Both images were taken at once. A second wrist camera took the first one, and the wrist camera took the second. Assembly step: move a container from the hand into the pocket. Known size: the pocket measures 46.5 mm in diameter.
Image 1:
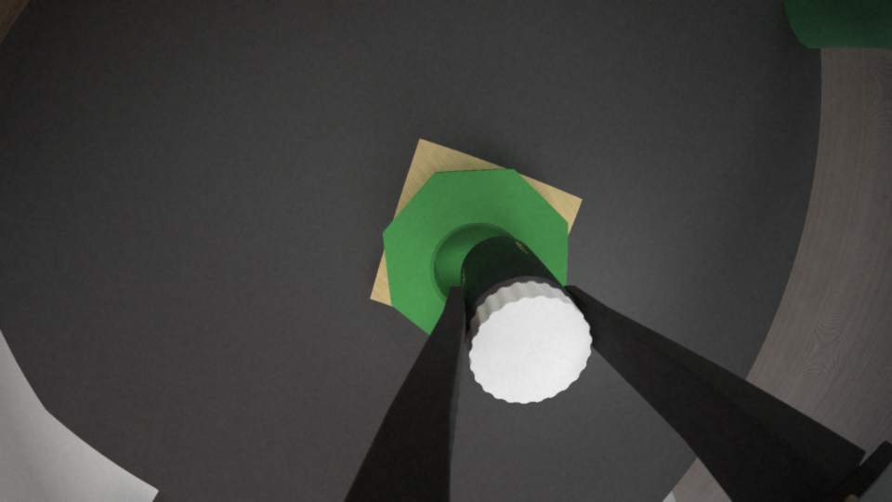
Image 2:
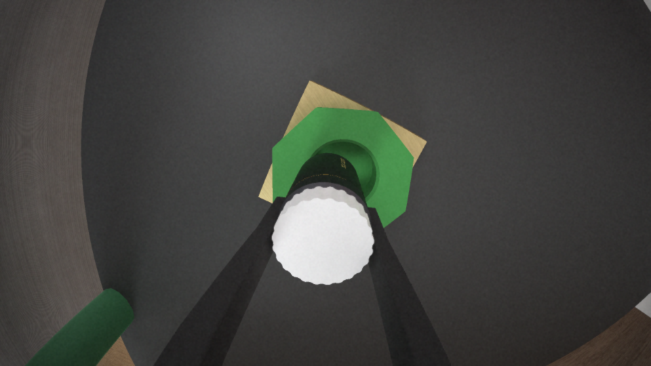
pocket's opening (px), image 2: (342, 176)
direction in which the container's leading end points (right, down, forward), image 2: [0.02, -0.32, 0.95]
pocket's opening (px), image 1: (478, 270)
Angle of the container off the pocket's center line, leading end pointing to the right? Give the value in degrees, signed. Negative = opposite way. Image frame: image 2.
0
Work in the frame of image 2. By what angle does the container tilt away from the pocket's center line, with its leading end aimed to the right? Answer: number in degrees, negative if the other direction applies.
0
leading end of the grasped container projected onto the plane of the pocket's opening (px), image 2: (328, 177)
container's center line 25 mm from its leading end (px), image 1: (507, 292)
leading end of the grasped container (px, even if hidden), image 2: (327, 182)
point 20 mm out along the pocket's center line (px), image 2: (343, 185)
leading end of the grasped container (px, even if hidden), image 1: (499, 273)
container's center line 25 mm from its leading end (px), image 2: (326, 196)
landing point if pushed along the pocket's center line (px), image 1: (496, 267)
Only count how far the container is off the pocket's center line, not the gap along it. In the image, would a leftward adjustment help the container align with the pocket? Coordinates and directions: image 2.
No
